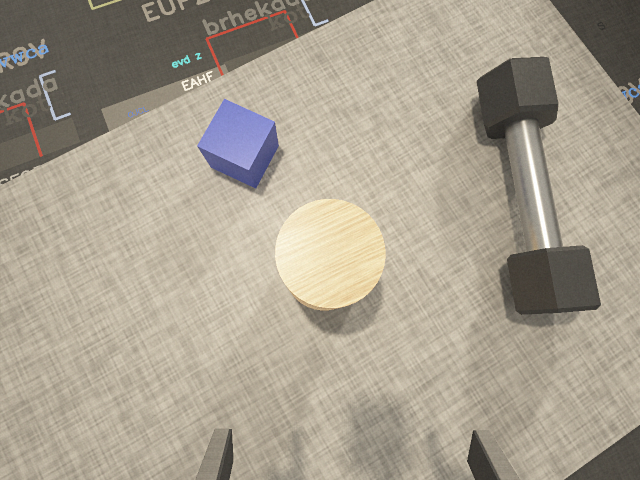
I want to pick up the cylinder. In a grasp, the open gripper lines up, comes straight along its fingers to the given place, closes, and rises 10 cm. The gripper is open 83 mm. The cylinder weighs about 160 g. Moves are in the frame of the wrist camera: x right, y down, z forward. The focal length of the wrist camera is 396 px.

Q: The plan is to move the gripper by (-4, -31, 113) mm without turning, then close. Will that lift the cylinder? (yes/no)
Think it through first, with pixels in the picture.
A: Open fingertips: (266, 303) and (396, 305)
Their height above the table: 52 mm
Way in: clear.
The fingers overlap it by 18 mm from their tips.
They meet a corner or a slope.
That's too steep for friction to hold.
Answer: no

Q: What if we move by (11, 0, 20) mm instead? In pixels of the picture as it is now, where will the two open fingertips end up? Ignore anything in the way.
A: (272, 418) and (478, 419)
